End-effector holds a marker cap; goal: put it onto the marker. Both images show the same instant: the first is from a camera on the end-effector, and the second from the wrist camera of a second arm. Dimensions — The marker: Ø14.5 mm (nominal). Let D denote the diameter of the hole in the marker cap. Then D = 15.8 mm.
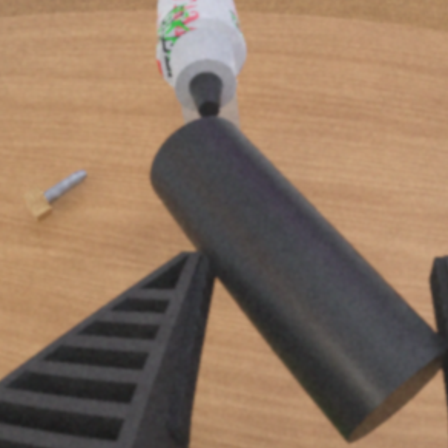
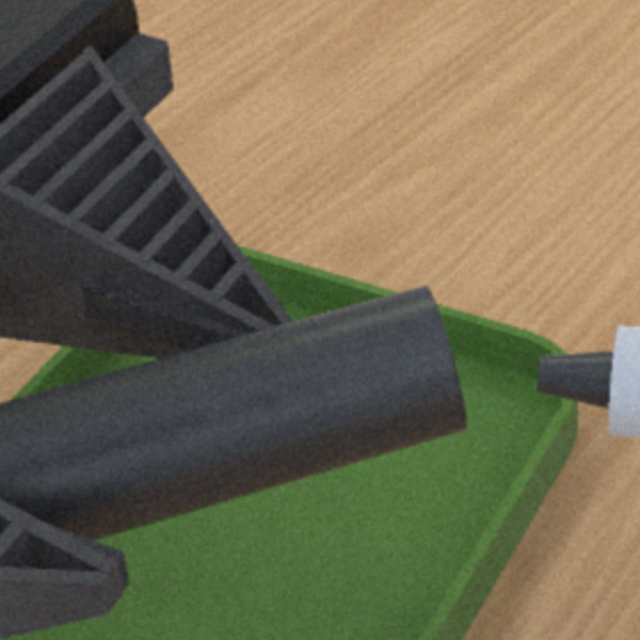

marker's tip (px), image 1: [209, 110]
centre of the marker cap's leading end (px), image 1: [196, 160]
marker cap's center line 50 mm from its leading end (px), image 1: [386, 380]
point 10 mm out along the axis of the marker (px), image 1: [213, 141]
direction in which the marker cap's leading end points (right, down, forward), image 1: [-0.62, -0.65, 0.44]
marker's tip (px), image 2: [540, 374]
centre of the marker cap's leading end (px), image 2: [447, 357]
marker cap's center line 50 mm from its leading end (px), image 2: [31, 476]
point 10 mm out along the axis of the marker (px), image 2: [457, 367]
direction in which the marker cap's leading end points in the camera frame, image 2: [0.94, -0.26, 0.22]
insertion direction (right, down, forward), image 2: [1.00, 0.07, -0.04]
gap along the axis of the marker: 12.0 mm
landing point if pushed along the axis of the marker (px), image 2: [544, 364]
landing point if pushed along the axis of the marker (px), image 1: [192, 122]
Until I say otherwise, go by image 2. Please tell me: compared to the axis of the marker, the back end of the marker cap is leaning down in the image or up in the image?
down
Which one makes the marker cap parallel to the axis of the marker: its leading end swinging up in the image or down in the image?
down
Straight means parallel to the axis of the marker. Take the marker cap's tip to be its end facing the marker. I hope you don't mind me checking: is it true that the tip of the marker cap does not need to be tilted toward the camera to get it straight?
No
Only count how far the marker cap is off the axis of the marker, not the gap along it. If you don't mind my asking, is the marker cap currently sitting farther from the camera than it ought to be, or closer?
farther
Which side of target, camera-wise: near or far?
Far.
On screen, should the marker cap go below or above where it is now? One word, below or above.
below
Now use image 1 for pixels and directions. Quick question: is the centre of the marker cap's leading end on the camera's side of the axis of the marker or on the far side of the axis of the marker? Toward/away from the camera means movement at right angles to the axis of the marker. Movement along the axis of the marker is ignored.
far side
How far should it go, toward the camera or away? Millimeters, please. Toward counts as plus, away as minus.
+2.1 mm
